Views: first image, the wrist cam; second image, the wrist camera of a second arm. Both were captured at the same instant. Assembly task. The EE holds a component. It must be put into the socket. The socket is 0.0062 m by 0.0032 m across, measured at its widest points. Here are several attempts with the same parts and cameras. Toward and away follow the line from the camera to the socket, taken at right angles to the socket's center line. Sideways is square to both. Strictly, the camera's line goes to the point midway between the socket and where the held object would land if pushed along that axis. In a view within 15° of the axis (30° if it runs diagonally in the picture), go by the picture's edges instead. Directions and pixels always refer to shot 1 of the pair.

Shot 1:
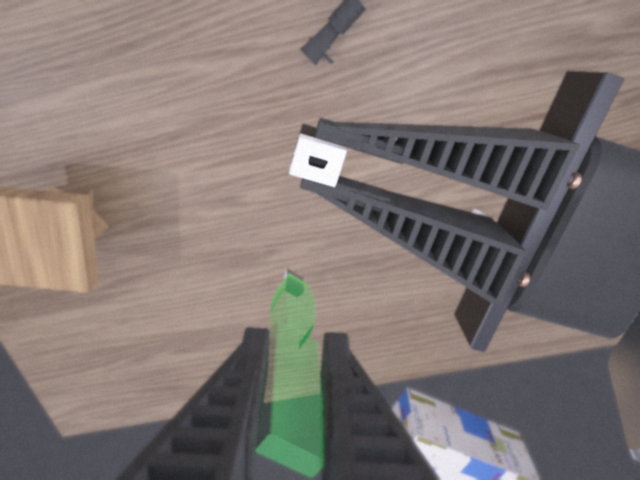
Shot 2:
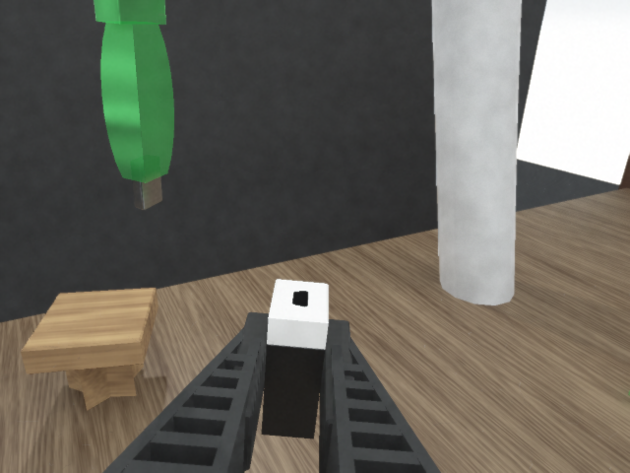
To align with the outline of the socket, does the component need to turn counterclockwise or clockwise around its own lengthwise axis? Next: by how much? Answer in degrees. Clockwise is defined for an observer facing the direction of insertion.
counterclockwise, 18°
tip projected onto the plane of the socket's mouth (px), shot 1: [295, 250]

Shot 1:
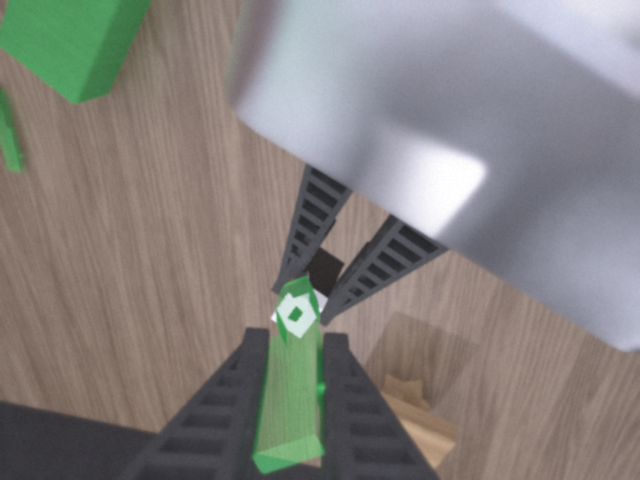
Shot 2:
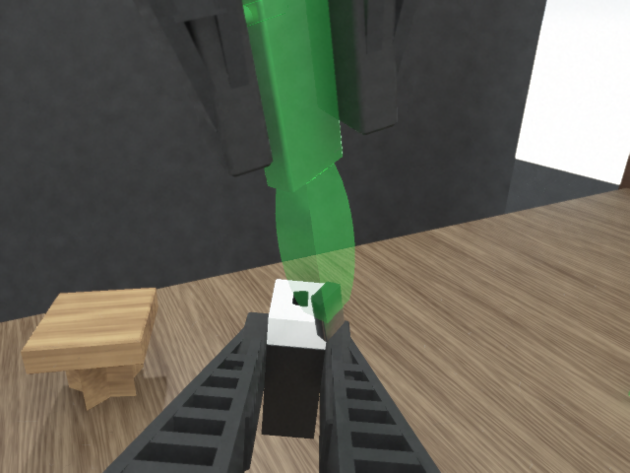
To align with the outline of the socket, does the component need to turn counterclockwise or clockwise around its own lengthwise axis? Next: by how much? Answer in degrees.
counterclockwise, 36°
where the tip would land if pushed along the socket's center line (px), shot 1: [304, 270]

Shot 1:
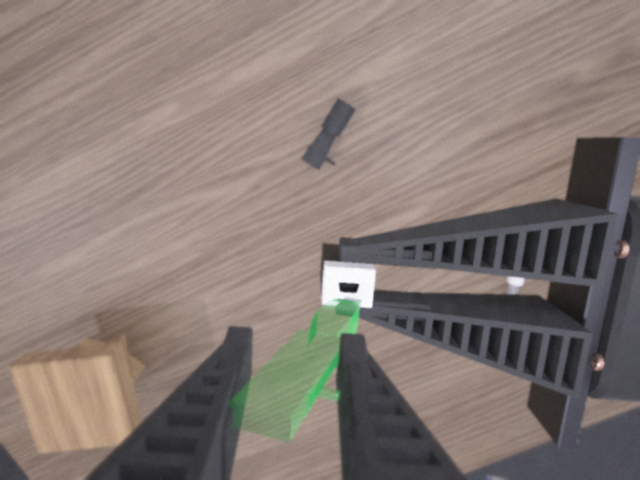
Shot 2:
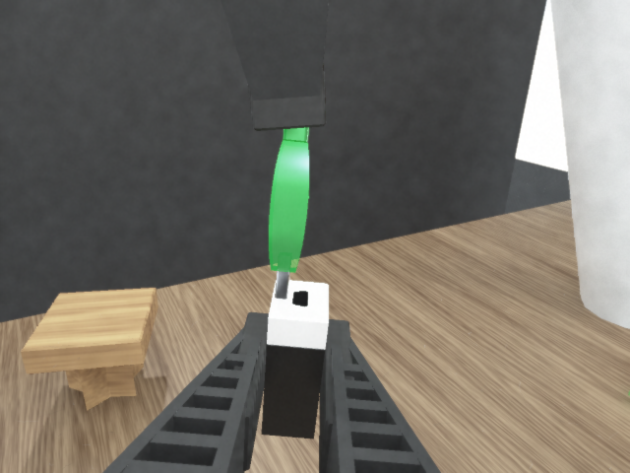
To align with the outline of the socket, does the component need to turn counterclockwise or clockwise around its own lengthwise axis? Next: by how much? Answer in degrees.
0°
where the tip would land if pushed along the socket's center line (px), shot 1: [352, 300]

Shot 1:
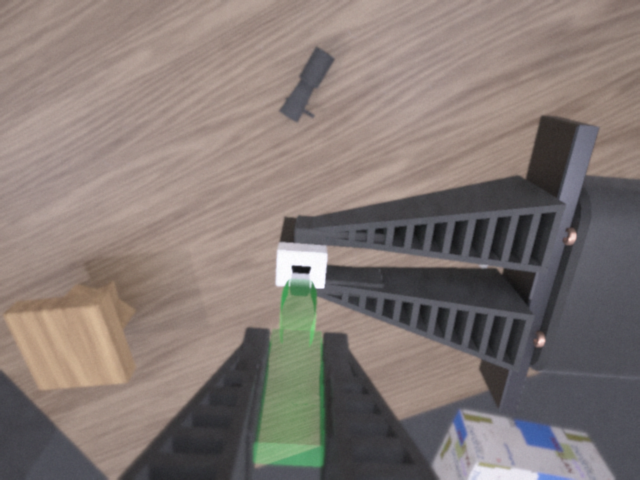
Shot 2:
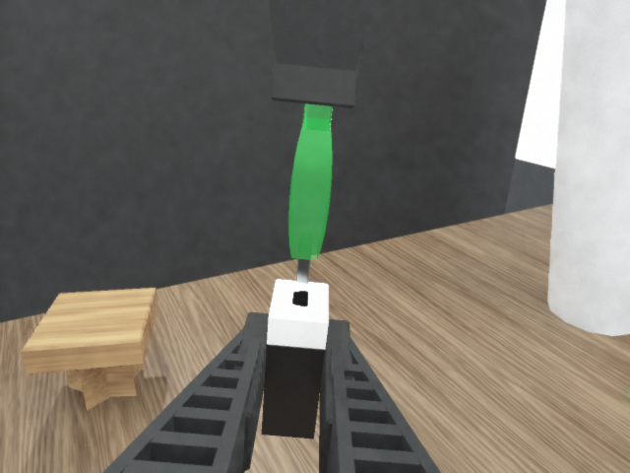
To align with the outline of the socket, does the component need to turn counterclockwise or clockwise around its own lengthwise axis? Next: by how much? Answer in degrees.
0°
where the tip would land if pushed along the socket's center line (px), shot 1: [301, 270]

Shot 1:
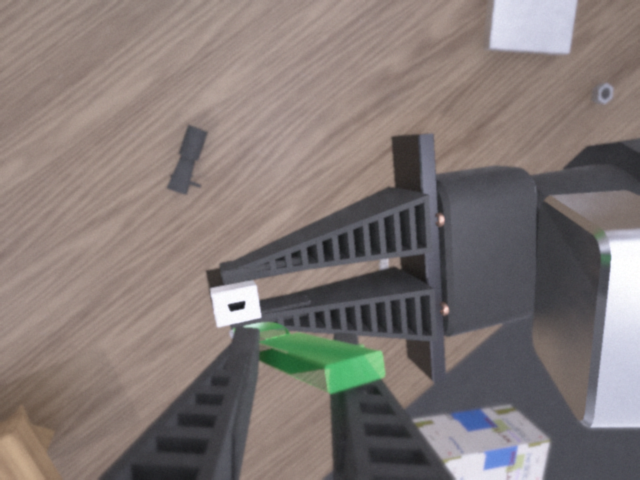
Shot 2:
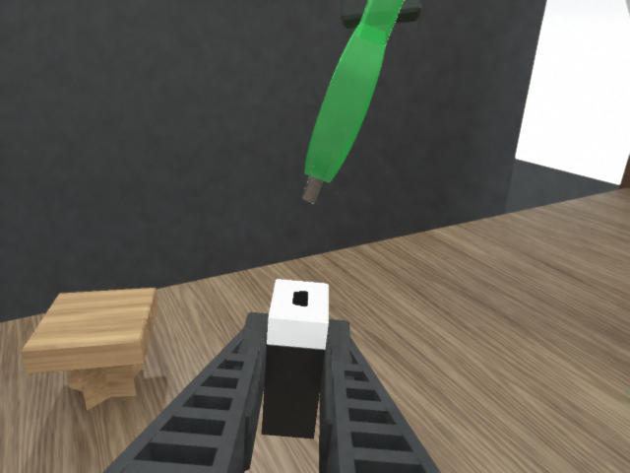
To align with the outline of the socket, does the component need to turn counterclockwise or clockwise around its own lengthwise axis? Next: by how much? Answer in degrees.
counterclockwise, 4°
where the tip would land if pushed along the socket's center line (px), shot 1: [229, 308]
